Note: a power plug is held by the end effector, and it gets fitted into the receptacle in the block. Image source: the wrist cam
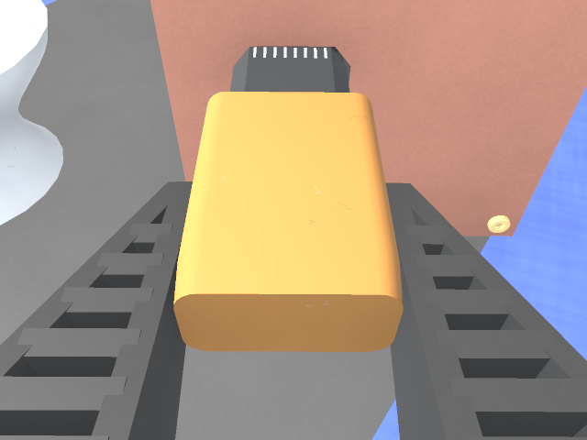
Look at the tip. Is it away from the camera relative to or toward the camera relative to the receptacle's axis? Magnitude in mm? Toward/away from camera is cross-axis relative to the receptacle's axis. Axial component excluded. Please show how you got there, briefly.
Tip at x=290, y=69, receptacle at x=294, y=70
Gap along the axis ≈ 2.9 mm
Pushed straight in, it lands at x=290, y=61
Its miss has a component of 9.2 px toward the camera
Scale that way ≈ 4.61 px/mm
Offset = 9.2 / 4.61 = 2.0 mm
=> Toward, 2.0 mm
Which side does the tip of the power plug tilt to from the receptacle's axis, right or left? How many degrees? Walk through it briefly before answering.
Tip at x=290, y=69
50 mm back along its center line: x=288, y=287
If it were straight, that would be at x=291, y=287
The difference has a component of 2.4 px left
At about 8.09 px/mm, that's 2.4 / 8.09 = 0.3 mm
Its tail end leans asin(0.3 / 50) = 0° that way
=> 0 degrees
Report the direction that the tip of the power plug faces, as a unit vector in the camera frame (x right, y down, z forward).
[0.00, -0.74, 0.68]
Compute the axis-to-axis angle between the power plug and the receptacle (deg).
0 degrees
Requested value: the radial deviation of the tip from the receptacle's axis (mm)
2.2 mm
